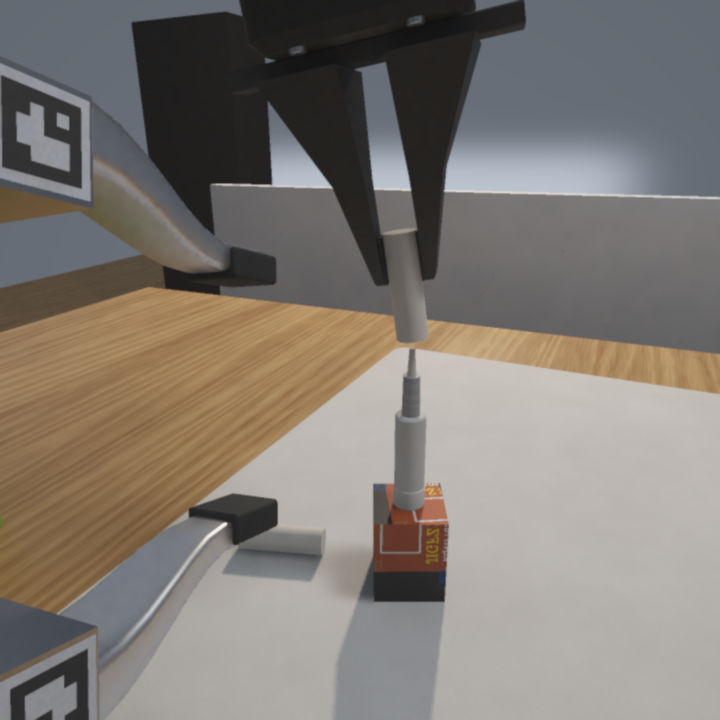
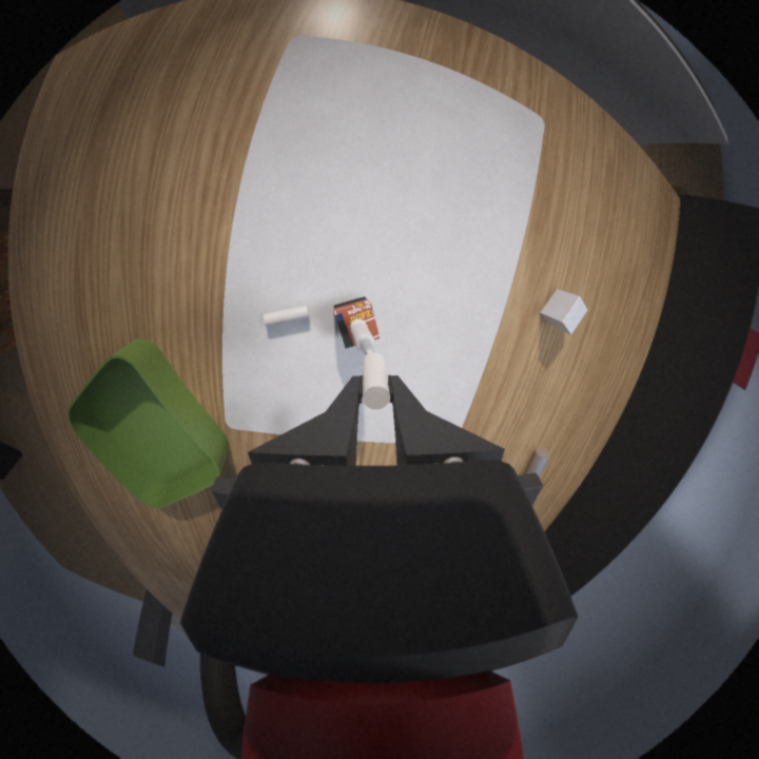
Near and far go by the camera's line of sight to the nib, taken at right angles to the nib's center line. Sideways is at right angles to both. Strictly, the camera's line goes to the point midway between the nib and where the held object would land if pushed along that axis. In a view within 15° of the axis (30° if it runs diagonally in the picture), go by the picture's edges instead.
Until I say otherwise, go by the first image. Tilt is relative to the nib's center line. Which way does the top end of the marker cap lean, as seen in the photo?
Left
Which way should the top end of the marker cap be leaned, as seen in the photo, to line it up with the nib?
Right
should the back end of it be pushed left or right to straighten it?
right
